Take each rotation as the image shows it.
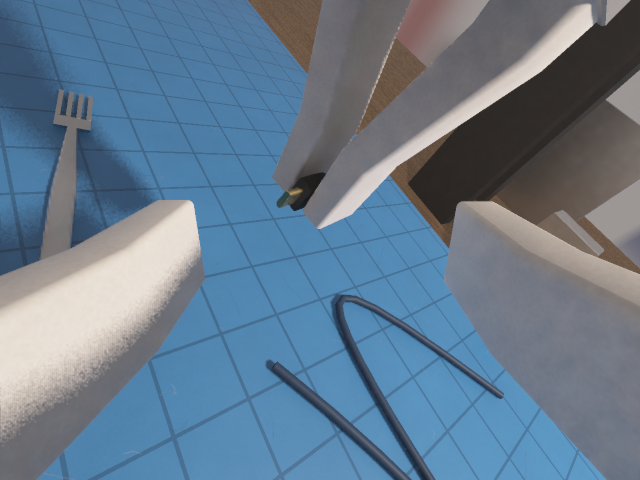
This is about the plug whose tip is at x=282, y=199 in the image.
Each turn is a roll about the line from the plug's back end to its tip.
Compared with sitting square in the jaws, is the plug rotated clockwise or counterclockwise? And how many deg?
9 degrees clockwise
